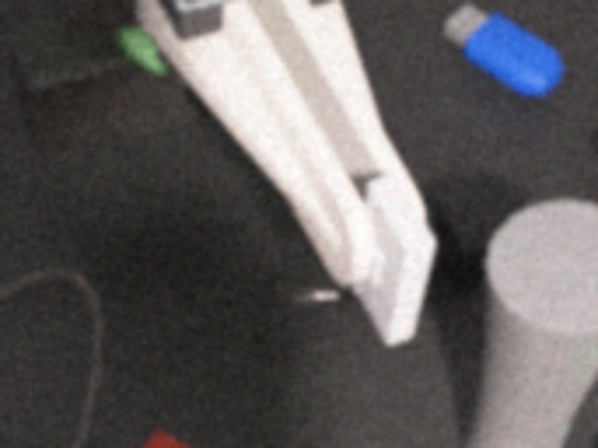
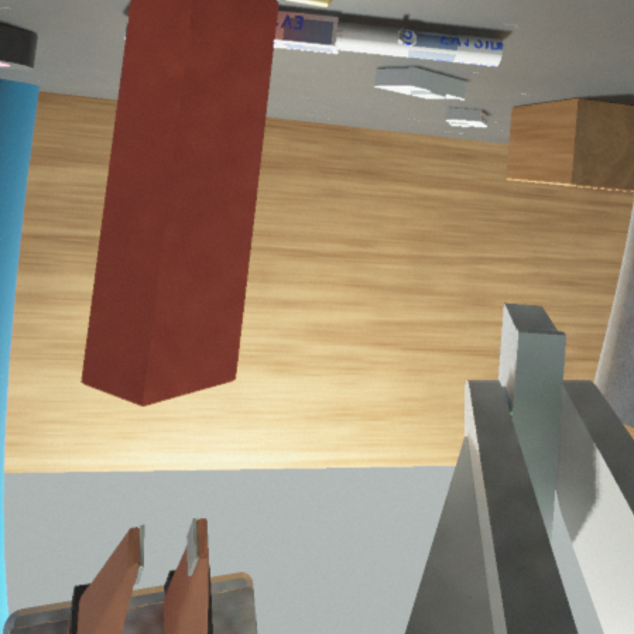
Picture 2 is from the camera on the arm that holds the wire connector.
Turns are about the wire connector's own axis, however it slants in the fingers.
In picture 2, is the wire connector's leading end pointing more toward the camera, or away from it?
away
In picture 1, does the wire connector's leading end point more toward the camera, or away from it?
toward
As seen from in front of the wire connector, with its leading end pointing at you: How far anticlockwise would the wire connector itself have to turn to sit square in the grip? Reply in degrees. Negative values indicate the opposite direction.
-4
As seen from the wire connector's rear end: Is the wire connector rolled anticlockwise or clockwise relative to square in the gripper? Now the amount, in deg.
clockwise, 4 degrees
